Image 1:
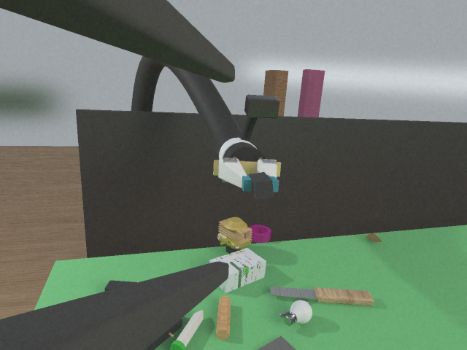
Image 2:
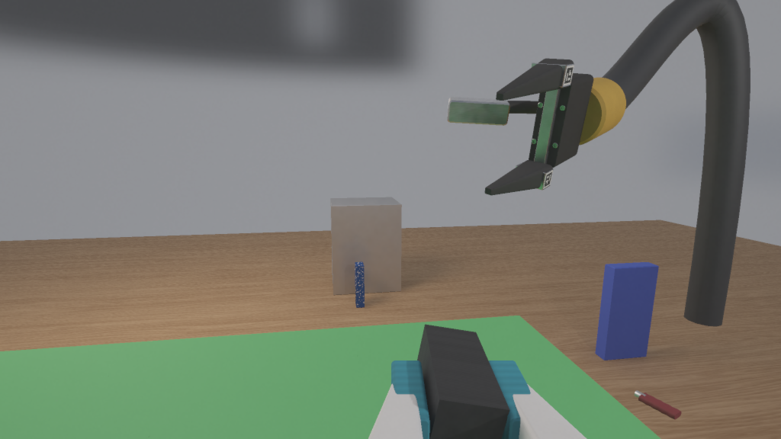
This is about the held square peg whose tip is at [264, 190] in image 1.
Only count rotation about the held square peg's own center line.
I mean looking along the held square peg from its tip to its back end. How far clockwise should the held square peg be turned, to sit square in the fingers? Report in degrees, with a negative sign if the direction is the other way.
10
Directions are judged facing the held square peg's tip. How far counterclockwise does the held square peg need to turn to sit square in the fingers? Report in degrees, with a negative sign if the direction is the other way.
-10
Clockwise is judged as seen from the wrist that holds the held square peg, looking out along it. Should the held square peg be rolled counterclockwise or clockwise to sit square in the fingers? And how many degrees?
Counterclockwise, 10°
